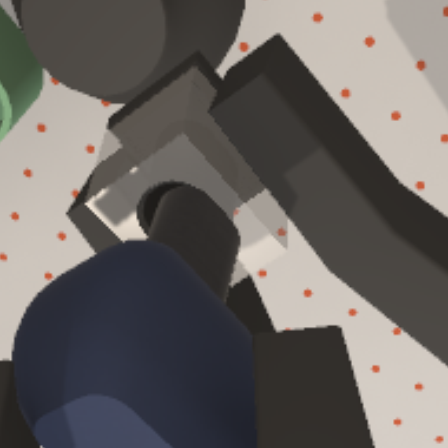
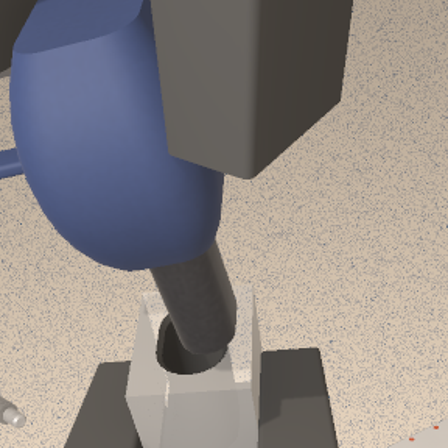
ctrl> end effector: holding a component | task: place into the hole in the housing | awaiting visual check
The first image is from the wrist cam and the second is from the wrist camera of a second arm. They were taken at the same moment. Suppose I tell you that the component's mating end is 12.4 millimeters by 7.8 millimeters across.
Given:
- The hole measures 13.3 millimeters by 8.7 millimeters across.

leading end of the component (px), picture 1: (200, 222)
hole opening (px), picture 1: (187, 227)
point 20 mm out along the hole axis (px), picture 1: (172, 319)
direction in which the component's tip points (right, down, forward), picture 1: [0.15, -0.73, 0.66]
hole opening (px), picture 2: (192, 337)
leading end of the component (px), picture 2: (210, 324)
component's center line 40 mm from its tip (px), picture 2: (96, 26)
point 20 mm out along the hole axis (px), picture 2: (164, 214)
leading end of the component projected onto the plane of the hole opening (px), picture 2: (212, 334)
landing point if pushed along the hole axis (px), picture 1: (201, 215)
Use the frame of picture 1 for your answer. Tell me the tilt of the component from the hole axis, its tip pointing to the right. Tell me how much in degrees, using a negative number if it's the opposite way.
5
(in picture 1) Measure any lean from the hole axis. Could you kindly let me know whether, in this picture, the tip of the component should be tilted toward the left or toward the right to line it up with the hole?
The tip should be tilted toward the left.
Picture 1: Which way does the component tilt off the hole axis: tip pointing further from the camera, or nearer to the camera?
nearer
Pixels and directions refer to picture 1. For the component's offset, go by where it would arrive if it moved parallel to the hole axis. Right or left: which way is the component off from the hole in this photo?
It's off to the right.
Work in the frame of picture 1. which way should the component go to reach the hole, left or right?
left
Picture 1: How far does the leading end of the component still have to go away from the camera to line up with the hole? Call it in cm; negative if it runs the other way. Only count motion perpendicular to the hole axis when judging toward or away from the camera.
0.2
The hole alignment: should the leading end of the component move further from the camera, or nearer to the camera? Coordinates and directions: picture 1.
further
